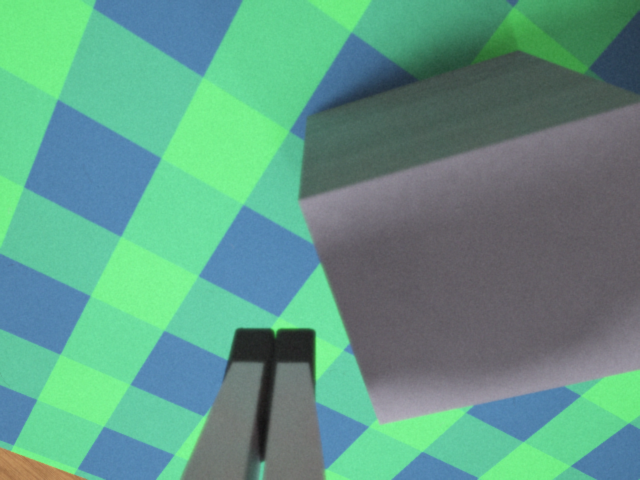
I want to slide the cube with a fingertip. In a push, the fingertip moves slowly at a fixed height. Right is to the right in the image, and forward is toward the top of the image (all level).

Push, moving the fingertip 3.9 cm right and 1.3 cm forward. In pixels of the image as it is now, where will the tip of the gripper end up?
(448, 306)

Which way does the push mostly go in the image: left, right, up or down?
right

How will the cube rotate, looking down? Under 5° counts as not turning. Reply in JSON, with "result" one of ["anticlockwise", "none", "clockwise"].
{"result": "anticlockwise"}

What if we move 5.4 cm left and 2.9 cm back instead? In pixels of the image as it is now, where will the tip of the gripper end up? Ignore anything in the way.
(77, 435)

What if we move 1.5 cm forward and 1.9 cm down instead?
(279, 254)

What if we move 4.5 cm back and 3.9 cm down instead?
(290, 374)

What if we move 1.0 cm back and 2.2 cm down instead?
(284, 324)

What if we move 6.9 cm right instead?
(569, 351)

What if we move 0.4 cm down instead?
(277, 340)

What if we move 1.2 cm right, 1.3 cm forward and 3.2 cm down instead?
(327, 236)
